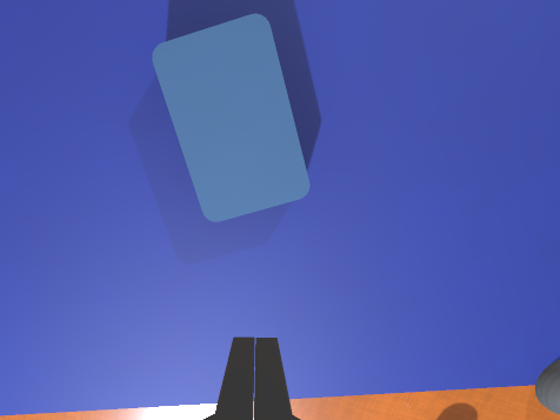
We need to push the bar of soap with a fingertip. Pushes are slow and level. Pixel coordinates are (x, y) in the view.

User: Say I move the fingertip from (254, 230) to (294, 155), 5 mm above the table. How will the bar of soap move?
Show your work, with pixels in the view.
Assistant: In the view, it goes mostly up.
The center of mass is at (235, 124).
The push's line passes right of the center of mass.
Pushing up, right of the center of mass, turns it counterclockwise.
Answer: It slides, and turns counterclockwise by about 25° (seen from above).
